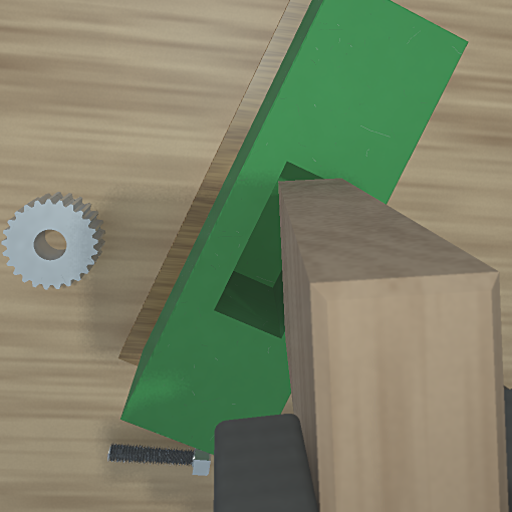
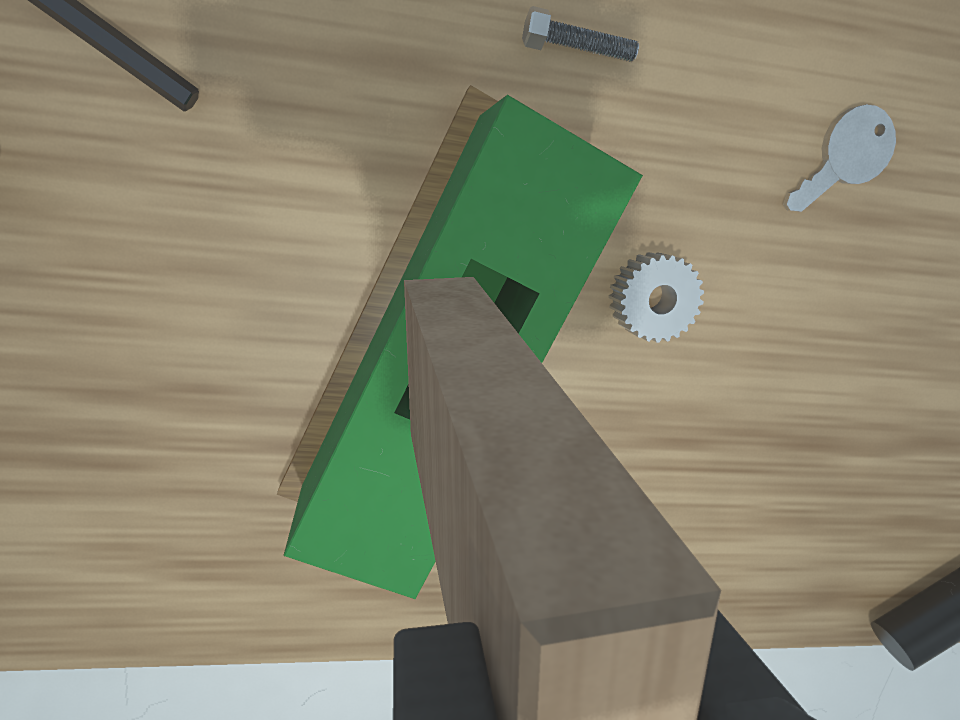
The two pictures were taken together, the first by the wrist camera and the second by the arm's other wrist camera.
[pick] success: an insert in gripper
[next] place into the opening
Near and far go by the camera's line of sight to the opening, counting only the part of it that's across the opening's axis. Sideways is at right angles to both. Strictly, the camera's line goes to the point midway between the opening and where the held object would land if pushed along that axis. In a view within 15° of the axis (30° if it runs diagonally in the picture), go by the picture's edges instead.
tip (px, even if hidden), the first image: [313, 257]
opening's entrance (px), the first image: [284, 251]
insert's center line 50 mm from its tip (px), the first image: [338, 320]
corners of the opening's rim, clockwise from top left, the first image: [286, 161], [354, 192], [281, 338], [213, 310]
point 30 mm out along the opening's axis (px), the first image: [295, 295]
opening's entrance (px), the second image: [466, 353]
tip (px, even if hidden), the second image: [440, 357]
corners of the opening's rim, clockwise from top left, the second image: [470, 258], [539, 293], [462, 441], [393, 413]
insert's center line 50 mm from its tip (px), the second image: [482, 469]
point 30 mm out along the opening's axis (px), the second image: [487, 392]
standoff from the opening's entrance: 4 mm
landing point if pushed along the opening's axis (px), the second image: [438, 352]
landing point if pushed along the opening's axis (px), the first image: [311, 252]

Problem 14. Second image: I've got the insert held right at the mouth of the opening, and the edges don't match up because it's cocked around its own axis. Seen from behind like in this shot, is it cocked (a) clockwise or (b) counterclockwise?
b

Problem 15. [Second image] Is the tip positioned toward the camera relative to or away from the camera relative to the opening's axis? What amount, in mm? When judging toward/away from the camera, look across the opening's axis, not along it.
toward, 3 mm

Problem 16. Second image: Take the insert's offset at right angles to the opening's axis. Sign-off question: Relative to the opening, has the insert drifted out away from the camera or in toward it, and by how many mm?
In toward the camera, 3 mm

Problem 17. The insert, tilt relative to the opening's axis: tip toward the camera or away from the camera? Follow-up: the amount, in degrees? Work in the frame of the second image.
toward, 7 degrees

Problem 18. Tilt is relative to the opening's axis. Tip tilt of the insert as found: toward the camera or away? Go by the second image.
As found, the tip is tilted 7° toward the camera.
